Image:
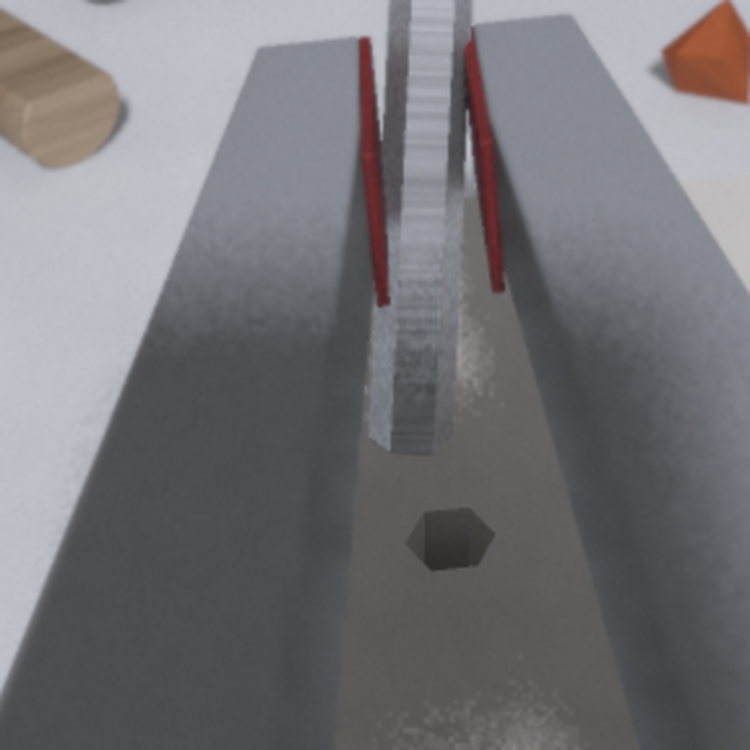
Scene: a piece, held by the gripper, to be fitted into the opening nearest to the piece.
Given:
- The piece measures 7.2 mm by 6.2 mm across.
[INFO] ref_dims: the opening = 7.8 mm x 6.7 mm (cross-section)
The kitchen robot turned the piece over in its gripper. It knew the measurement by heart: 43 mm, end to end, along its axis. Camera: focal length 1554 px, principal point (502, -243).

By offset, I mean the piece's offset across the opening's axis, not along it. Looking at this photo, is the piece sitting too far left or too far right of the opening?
It's sitting too far left.
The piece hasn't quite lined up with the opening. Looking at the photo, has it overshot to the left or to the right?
It has overshot to the left.
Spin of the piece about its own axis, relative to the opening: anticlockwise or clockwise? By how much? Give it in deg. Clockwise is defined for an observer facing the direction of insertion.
Clockwise, 3 degrees
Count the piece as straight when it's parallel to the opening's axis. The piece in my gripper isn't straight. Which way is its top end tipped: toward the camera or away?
Away from the camera.
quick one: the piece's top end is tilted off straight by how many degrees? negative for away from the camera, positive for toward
-16°
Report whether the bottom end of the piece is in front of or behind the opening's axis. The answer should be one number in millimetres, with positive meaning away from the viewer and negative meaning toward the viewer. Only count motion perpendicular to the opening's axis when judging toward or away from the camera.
+2
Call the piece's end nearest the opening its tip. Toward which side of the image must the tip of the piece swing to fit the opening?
Right
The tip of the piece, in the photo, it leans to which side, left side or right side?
left
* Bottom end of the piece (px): (410, 441)
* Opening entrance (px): (450, 538)
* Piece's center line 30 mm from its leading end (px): (427, 85)
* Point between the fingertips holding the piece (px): (422, 97)
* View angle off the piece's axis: 67 degrees
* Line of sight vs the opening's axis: 48 degrees
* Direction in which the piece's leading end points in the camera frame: [-0.05, 1.00, -0.02]
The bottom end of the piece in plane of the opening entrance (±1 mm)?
No
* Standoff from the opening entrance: 8 mm
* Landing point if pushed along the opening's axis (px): (412, 522)
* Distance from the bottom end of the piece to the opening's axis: 4 mm
